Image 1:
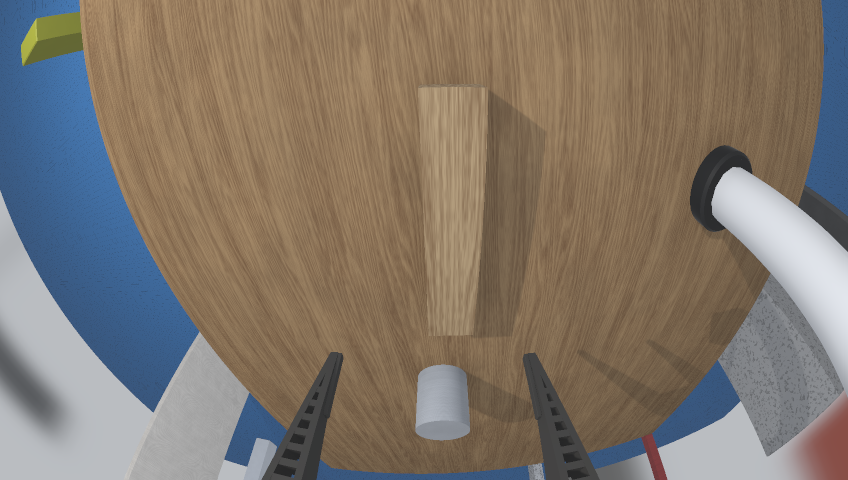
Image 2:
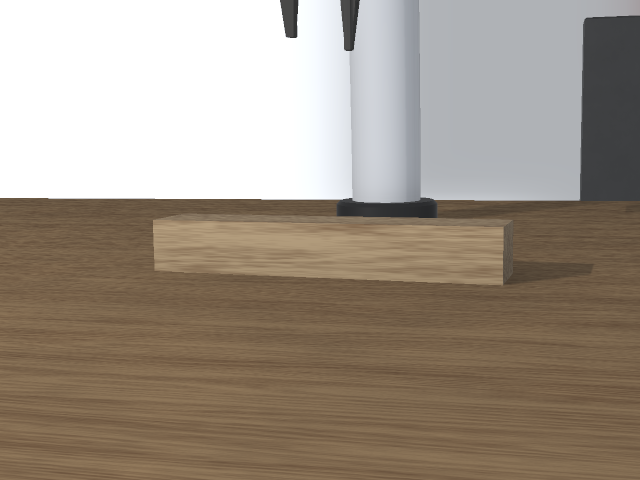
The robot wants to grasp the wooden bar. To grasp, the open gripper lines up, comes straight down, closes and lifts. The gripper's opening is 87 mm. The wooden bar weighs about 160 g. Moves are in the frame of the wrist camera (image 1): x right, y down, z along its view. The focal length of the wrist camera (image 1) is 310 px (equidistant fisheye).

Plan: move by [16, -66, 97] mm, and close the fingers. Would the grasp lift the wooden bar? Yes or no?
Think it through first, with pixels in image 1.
Open fingertips: [393, 226] and [506, 226]
Their height above the table: 13 mm
Way in: clear.
The fingers overlap it by 18 mm from their tips.
Width at the pads: 40 mm
Once gripped, the pads press on it head-on.
Weight: about 160 g
Center of mass: [452, 228], 1 mm horizontally from the middle of where it's gripped
The pads can hold that.
Answer: Yes
